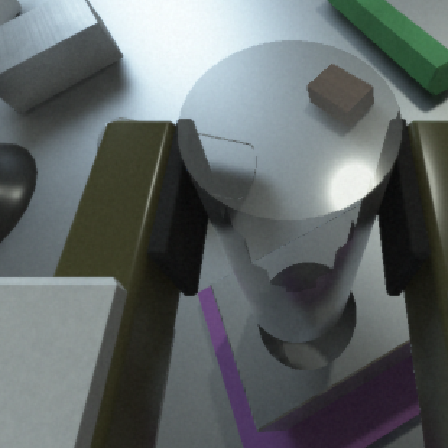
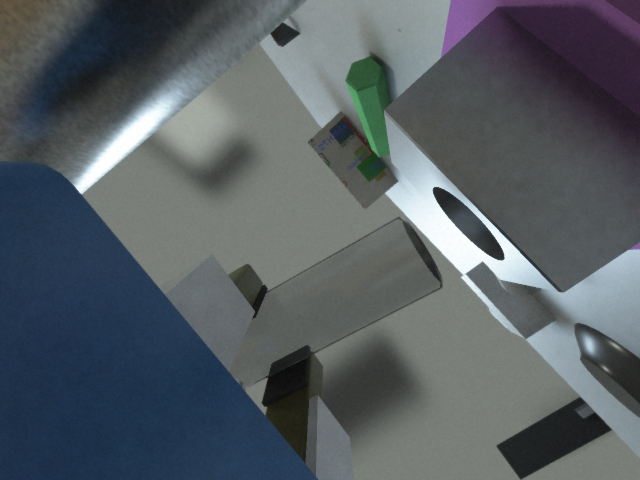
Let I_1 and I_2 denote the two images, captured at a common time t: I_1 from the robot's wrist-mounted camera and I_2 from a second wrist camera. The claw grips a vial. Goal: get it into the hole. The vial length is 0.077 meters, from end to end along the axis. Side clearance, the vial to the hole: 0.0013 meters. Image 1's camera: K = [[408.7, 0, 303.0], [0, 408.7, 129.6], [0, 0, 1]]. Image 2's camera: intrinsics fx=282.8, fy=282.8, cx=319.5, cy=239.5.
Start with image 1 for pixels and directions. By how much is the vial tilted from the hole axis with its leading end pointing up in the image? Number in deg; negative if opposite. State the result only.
-1
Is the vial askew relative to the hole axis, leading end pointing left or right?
Left
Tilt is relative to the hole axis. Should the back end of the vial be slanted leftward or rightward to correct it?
It should be slanted leftward.
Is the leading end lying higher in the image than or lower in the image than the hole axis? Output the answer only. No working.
Higher
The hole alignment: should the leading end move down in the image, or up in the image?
Down
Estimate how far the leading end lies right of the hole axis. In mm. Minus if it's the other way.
0.3
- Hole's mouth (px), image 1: [306, 312]
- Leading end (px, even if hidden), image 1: [297, 287]
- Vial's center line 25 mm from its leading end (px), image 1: [296, 256]
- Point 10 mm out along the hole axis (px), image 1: [300, 304]
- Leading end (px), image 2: [421, 250]
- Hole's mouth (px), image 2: [465, 223]
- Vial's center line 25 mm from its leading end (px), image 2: [356, 285]
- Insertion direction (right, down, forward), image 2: [0.75, -0.64, -0.18]
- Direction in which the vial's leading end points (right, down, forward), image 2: [0.85, -0.50, -0.15]
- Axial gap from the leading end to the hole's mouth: 15.5 mm
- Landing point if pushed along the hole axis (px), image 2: [460, 220]
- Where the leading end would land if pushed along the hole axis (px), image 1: [307, 300]
